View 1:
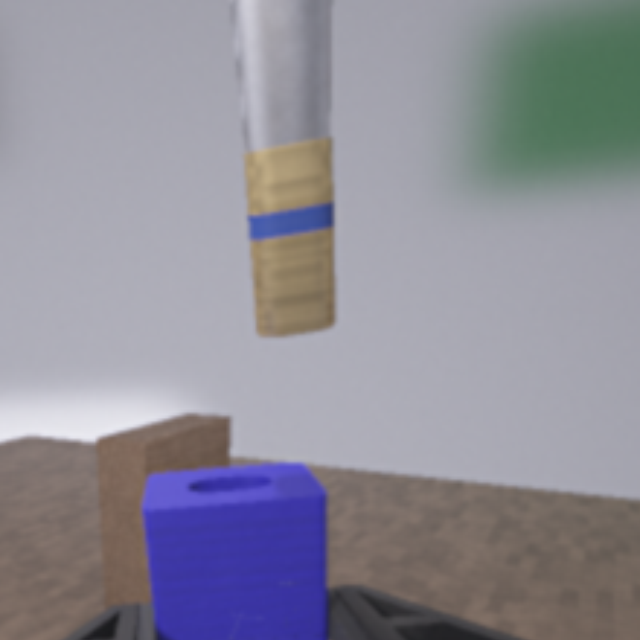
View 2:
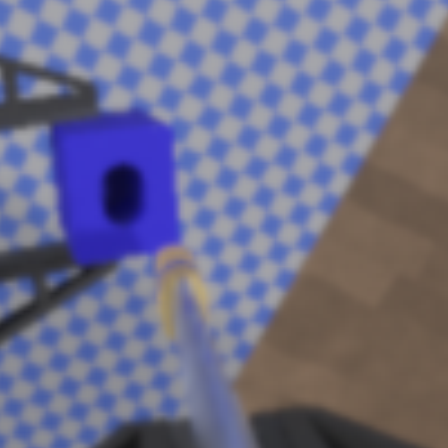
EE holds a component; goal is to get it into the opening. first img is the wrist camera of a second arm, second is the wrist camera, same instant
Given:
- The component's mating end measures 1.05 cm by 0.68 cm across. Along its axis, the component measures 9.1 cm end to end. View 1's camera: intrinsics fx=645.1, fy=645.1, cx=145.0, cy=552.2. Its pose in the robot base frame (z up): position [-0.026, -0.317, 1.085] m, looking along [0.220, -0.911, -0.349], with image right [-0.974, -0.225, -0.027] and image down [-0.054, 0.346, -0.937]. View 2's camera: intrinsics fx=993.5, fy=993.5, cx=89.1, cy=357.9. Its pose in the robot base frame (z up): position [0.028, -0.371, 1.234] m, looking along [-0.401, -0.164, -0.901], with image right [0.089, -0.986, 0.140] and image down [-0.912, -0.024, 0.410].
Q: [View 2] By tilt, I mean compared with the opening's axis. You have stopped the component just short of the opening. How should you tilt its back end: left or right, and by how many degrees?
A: Right, 9°

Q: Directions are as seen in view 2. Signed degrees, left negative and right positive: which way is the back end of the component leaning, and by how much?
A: -9°

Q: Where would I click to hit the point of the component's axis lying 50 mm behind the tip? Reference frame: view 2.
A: (202, 374)

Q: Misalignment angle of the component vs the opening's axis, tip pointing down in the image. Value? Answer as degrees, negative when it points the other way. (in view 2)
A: 2

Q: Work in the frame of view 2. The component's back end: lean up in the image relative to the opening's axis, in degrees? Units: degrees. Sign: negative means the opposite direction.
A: 2

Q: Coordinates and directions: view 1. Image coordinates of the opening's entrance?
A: (228, 483)

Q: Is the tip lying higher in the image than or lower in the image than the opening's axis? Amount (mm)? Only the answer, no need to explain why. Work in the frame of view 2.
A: Lower, 9.9 mm

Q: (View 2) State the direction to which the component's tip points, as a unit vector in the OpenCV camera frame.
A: [0.02, -0.31, 0.95]

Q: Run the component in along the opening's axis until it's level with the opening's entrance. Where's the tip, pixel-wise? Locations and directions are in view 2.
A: (152, 248)

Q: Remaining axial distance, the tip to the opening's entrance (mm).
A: 19.2 mm

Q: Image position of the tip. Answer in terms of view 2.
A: (175, 275)

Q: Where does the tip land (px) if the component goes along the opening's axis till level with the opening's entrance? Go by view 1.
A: (299, 469)

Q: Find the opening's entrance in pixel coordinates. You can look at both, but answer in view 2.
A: (123, 195)

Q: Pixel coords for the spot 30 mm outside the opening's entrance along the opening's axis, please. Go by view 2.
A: (157, 231)

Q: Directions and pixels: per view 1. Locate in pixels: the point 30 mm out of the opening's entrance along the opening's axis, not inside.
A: (214, 248)

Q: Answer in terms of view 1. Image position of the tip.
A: (295, 330)

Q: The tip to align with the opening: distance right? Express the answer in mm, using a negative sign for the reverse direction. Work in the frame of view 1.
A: -9.9

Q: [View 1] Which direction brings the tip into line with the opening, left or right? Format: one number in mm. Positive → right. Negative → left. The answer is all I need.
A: -9.9
